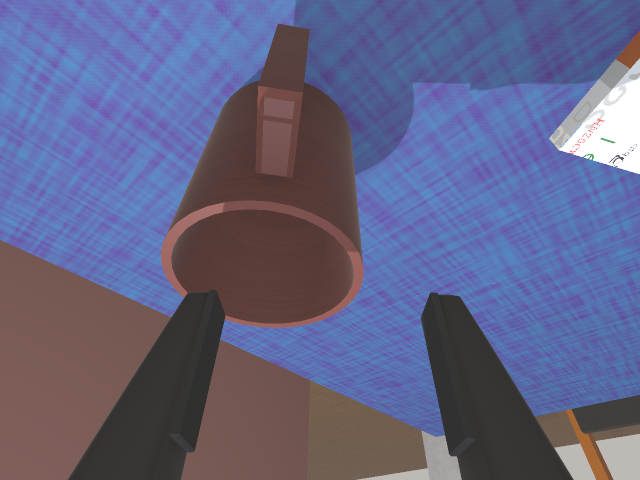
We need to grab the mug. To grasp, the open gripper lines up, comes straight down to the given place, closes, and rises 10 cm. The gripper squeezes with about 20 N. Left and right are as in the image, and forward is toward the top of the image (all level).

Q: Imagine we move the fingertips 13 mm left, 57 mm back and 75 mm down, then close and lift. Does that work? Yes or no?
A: No

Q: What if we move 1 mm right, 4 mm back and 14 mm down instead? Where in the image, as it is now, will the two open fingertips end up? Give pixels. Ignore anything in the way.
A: (236, 273) and (417, 275)

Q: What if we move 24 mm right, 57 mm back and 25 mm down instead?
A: (308, 327) and (439, 329)
